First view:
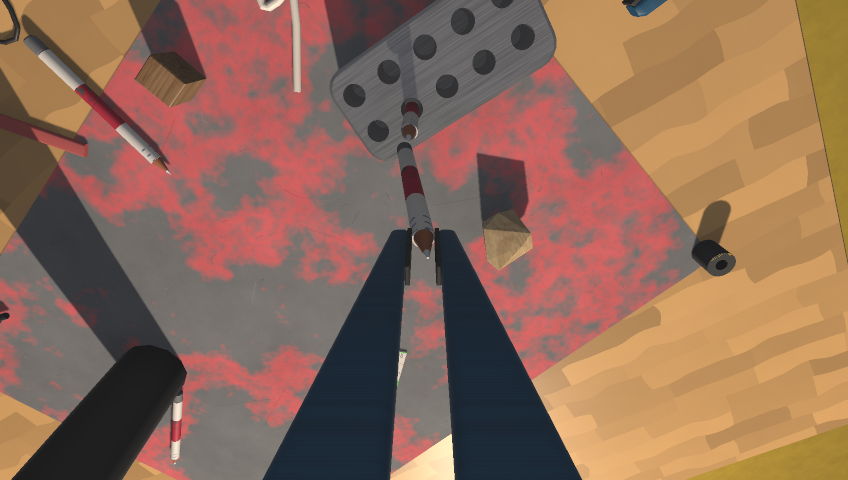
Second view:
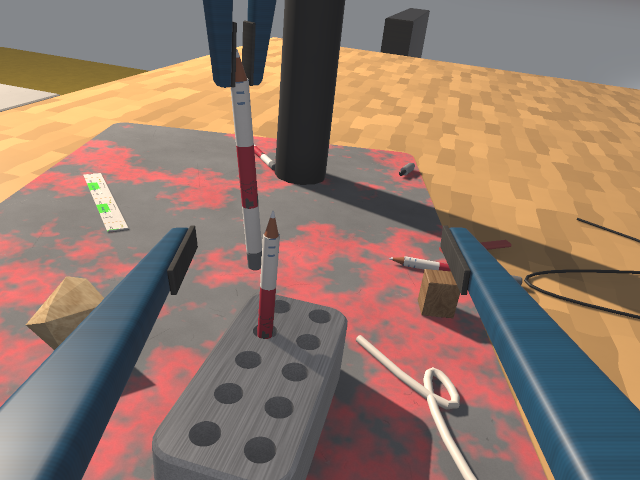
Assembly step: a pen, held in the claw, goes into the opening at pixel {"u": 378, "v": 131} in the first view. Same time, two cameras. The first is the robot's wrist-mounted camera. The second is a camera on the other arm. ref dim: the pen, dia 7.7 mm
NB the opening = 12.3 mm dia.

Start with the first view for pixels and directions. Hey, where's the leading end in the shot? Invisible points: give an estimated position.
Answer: [404, 148]

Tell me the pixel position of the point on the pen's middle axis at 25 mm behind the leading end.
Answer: [408, 166]

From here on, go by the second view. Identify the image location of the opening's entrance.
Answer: [279, 306]

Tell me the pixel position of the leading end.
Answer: [255, 267]

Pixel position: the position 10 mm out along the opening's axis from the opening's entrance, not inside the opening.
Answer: [280, 291]

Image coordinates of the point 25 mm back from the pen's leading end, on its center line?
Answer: [251, 222]

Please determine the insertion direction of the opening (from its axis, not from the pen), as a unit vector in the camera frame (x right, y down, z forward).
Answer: [-0.10, 0.88, 0.47]

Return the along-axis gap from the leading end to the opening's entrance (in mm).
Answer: 28.8

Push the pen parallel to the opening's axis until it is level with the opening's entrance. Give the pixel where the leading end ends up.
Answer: [253, 314]

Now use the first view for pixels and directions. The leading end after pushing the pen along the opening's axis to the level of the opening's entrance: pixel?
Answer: [406, 135]

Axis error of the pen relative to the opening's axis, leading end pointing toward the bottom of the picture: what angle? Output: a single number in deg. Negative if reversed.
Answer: -3

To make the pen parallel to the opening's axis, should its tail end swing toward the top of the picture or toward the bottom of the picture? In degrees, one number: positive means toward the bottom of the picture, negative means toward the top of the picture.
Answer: -3

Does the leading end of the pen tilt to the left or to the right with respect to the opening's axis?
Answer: Left

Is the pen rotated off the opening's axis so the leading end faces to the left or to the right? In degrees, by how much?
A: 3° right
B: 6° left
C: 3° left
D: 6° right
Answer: B

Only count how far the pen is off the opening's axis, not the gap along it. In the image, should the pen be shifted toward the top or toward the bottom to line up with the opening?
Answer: Toward the top

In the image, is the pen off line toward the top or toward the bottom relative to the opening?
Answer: Toward the bottom

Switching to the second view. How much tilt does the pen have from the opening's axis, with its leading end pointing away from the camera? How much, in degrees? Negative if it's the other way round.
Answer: +1
